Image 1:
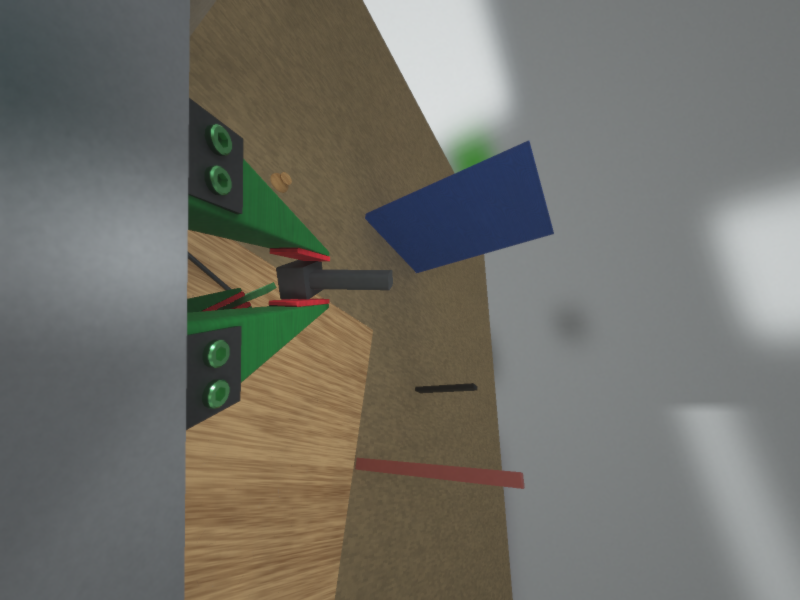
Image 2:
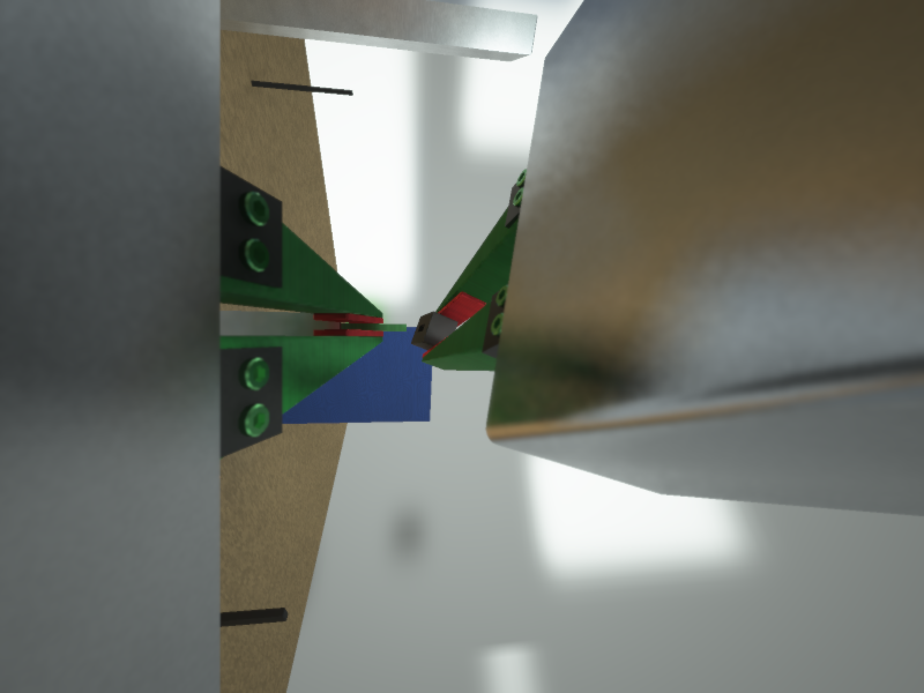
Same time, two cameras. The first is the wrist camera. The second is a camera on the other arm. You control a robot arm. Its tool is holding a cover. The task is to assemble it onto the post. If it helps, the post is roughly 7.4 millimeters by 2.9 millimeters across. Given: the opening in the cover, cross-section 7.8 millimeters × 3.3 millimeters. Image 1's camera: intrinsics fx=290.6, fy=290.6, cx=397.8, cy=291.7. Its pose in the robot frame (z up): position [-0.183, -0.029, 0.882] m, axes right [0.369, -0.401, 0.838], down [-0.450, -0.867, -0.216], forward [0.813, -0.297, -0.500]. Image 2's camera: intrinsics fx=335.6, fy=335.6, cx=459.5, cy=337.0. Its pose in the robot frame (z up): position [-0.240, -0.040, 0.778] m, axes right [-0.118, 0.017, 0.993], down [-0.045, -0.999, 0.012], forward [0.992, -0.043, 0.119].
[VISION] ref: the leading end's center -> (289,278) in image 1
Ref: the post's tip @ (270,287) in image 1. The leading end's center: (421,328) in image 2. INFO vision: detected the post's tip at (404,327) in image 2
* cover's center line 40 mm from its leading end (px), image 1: (377,279)
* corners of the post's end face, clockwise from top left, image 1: (263,287), (273,281), (277,287), (267,293)
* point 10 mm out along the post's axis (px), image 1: (288,279)
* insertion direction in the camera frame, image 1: [-0.90, 0.32, 0.28]
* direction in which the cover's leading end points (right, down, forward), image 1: [-0.99, -0.02, 0.16]
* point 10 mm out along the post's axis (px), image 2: (427,328)
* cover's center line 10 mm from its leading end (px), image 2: (441,336)
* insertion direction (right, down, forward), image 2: [-0.93, 0.00, -0.36]
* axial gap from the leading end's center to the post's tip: 8 mm
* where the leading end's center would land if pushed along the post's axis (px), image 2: (402,327)
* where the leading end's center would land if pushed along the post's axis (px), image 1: (274,284)
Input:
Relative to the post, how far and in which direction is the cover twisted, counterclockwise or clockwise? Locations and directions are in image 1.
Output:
It's twisted 4.0° clockwise.
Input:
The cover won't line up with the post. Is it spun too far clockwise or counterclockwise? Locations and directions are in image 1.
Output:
It's spun 4.0° too far clockwise.
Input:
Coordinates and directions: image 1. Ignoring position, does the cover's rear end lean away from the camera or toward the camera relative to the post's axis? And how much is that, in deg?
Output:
away, 2.6 deg
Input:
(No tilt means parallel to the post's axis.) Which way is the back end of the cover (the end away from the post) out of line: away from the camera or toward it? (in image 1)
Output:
Away from the camera
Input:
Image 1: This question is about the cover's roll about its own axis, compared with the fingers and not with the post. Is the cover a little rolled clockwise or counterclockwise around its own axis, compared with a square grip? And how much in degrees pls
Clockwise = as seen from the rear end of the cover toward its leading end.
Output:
counterclockwise, 15.5 deg
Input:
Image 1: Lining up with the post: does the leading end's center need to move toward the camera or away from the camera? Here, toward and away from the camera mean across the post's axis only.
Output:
toward
